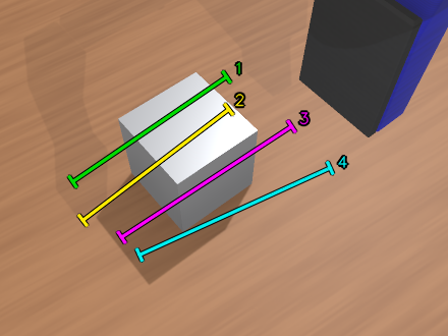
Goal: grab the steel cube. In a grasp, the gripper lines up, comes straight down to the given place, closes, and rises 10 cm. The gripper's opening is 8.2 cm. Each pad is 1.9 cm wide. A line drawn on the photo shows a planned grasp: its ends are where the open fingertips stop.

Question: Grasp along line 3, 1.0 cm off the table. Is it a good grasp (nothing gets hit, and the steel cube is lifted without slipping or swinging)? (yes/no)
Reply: yes
